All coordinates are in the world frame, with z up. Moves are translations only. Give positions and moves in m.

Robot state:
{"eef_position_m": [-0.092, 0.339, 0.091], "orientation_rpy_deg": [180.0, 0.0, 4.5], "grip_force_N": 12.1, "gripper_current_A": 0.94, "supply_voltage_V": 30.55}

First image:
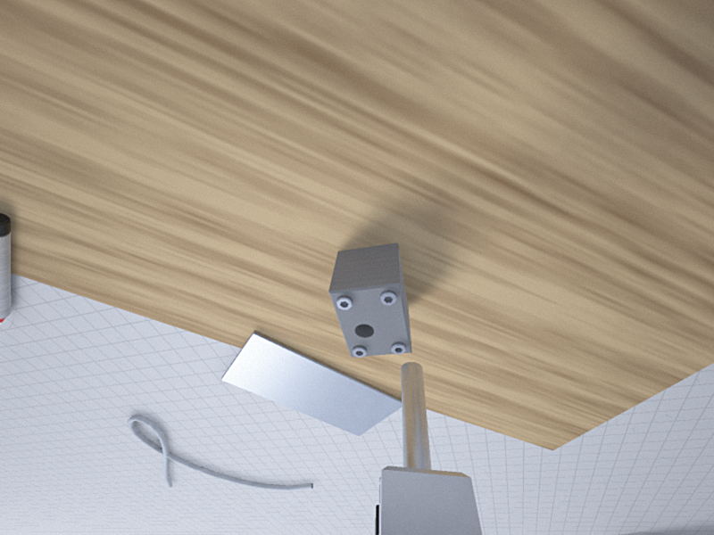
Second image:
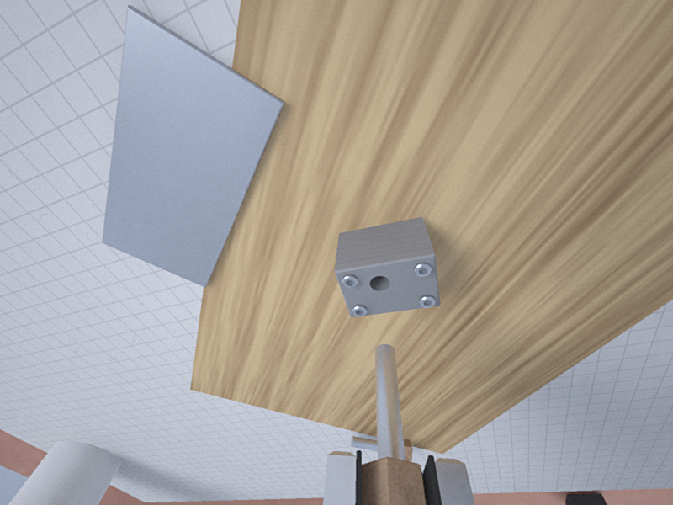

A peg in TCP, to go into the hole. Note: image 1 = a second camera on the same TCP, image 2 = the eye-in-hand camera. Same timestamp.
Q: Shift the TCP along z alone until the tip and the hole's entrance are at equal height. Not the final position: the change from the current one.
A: [0.000, 0.000, -0.019]
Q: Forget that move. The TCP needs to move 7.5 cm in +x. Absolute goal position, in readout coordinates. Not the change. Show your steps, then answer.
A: Now at [-0.092, 0.339, 0.091]
Move by [0.075, 0.000, 0.000]
x: -0.092 + 0.075 = -0.017
y: 0.339 + 0.000 = 0.339
z: 0.091 + 0.000 = 0.091
Final answer: [-0.017, 0.339, 0.091]
